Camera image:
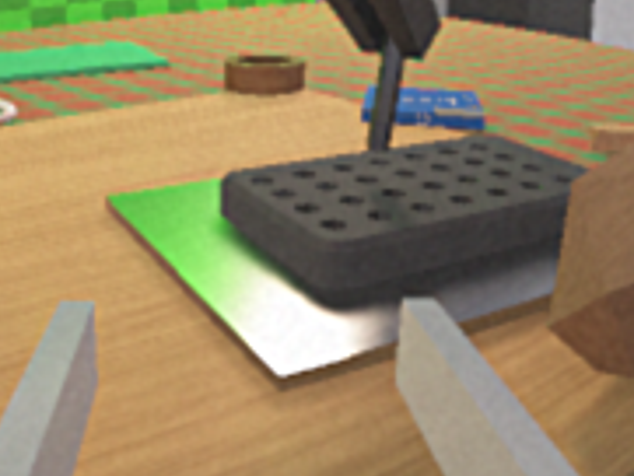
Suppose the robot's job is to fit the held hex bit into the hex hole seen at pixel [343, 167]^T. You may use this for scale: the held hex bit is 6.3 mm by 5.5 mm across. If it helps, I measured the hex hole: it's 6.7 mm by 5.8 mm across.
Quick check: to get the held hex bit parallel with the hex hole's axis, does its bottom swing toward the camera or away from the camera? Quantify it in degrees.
Can't tell exactly from this view: probably between 19° toward and 11° away. I'd look again from closer, or from another side.
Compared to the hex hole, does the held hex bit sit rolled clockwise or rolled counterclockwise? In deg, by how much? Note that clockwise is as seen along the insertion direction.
Unclear from this view: probably between 4° counterclockwise and 70° counterclockwise. A closer look or another angle would help.
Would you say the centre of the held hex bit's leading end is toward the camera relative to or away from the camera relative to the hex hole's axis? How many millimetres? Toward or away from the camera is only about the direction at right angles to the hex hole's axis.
Hard to tell from this view: somewhere between 11.0 mm toward and 2.0 mm away. I'd look again from closer, or from another side.
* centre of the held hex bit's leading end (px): x=377, y=150
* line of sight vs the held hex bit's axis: 82°
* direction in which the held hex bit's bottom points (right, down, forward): [-0.14, 0.96, 0.25]
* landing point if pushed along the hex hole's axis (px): x=375, y=179
